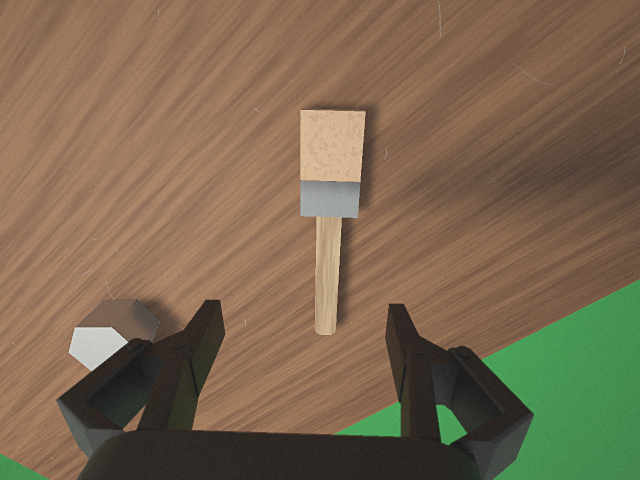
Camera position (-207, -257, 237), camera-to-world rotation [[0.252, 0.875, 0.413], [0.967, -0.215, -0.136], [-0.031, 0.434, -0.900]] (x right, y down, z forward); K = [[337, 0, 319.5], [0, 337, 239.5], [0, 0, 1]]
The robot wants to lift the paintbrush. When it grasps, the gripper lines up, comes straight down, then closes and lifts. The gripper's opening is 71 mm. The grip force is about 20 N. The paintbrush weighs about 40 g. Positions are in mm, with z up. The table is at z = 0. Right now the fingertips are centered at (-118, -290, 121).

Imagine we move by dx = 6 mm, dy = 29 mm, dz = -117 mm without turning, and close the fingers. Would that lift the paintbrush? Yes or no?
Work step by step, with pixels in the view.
Open fingertips: (307, 216) and (403, 217)
Their height above the table: 4 mm
Way in: a finger hits the paintbrush at (306, 216).
Answer: No
